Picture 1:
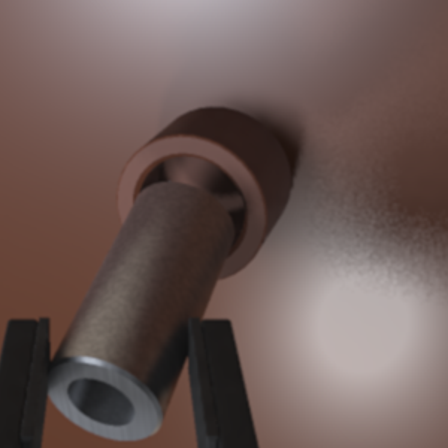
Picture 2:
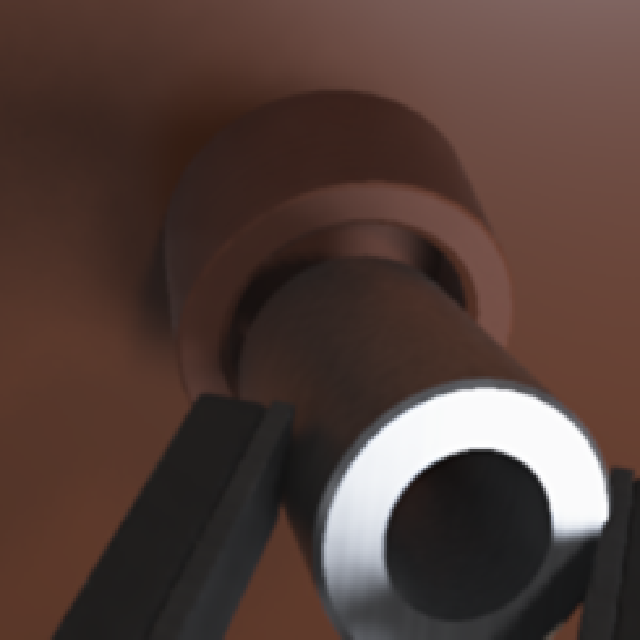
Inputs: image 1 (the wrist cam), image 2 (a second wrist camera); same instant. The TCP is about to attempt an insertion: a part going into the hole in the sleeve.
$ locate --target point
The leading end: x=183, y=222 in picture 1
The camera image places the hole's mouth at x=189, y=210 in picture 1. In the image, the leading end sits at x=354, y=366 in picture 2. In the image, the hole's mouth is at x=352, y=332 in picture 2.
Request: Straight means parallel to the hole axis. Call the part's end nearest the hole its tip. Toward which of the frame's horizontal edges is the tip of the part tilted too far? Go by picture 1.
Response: Toward the top edge
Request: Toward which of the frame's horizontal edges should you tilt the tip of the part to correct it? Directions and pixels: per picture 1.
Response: Toward the bottom edge
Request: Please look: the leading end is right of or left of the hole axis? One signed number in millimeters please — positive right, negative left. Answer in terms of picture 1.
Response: 1
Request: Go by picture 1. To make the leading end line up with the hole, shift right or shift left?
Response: Left
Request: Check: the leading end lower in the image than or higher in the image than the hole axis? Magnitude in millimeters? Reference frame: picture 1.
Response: 0 mm
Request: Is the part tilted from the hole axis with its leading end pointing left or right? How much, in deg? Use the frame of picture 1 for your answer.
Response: Left, 1°
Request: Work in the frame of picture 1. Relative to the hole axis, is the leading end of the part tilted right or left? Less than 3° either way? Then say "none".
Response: none
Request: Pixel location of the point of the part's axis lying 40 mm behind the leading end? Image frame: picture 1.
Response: x=113, y=375
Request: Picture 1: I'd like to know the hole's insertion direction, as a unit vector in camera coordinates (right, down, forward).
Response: [0.39, -0.32, 0.86]
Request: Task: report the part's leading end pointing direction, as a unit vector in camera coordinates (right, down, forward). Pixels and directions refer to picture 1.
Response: [0.35, -0.61, 0.71]
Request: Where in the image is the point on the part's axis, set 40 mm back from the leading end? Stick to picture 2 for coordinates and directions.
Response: x=450, y=505
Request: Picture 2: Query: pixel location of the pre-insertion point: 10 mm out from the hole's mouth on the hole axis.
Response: x=369, y=390
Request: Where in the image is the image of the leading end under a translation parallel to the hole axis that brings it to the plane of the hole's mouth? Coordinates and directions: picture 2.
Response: x=344, y=331
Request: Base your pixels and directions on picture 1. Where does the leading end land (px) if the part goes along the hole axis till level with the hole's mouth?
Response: x=192, y=211
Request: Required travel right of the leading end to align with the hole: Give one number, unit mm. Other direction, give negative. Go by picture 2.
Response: 1
